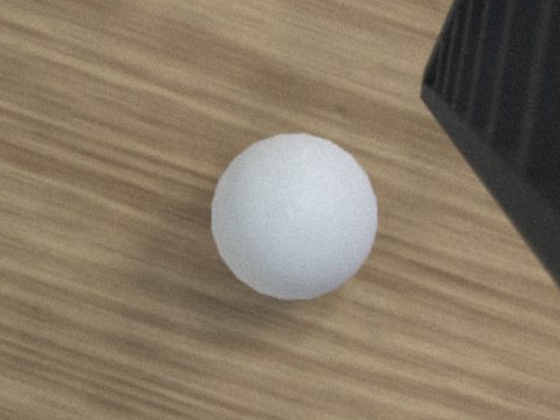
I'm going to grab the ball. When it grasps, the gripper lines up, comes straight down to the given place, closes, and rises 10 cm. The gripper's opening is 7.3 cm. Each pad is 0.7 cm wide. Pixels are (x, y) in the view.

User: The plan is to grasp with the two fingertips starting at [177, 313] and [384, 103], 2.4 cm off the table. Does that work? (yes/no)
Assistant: yes
